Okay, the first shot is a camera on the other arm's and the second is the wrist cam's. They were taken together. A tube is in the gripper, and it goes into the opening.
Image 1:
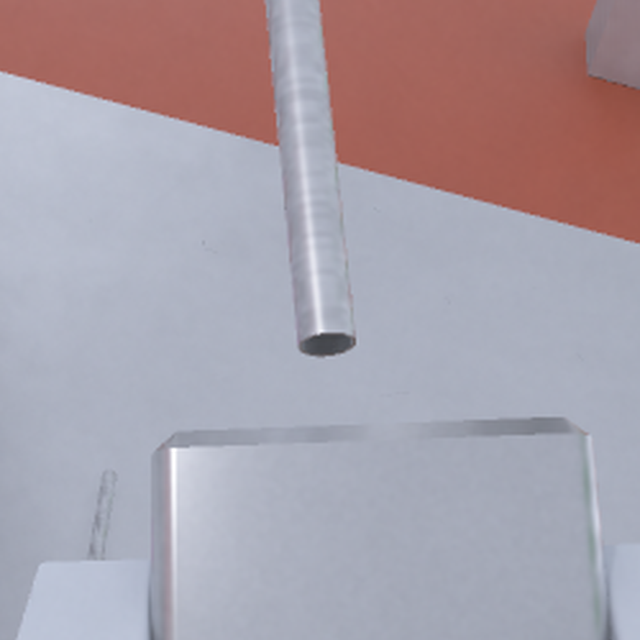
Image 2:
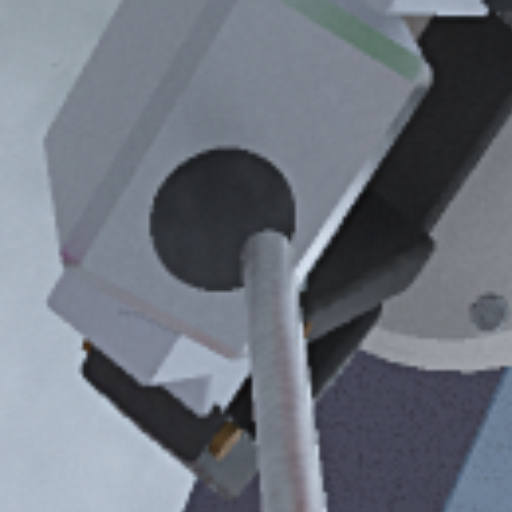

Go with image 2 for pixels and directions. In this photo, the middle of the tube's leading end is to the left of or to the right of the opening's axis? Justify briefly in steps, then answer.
Tip at (267, 256), opening at (223, 221)
Gap along the axis ≈ 8.8 mm
Pushed straight in, it lands at (254, 218)
Its miss has a component of 31.4 px to the right
Scale that way ≈ 10.71 px/mm
Offset = 31.4 / 10.71 = 2.9 mm
Answer: right

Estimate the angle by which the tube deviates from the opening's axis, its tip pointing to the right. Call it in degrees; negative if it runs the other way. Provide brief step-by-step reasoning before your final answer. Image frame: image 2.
Tip at (267, 256)
30 mm back along its center line: (283, 411)
If it were straight, that would be at (315, 405)
The difference has a component of 32.3 px to the left
At about 12.43 px/mm, that's 32.3 / 12.43 = 2.6 mm
Its rear end leans asin(2.6 / 30) = 5° that way, so its tip points to the right
Answer: 5
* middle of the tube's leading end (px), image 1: (327, 344)
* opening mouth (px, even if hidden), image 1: (310, 457)
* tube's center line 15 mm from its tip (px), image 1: (310, 184)
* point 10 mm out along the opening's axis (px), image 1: (306, 342)
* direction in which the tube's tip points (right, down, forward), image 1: [0.06, 0.94, -0.34]
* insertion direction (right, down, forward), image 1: [0.01, 0.96, -0.27]
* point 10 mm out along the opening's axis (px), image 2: (235, 264)
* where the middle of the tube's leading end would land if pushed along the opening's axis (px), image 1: (331, 448)
